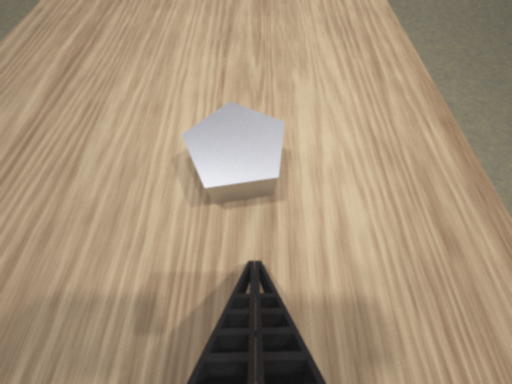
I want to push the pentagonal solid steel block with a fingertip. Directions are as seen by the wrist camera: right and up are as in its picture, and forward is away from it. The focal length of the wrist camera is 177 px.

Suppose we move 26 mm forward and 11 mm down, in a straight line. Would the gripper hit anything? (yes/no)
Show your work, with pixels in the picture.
Path of the gripper's tip: (254, 268) to (254, 268)
Height above the table: 7 mm to -21 mm
After 4 mm, a finger hits the table at (254, 275).
Answer: yes
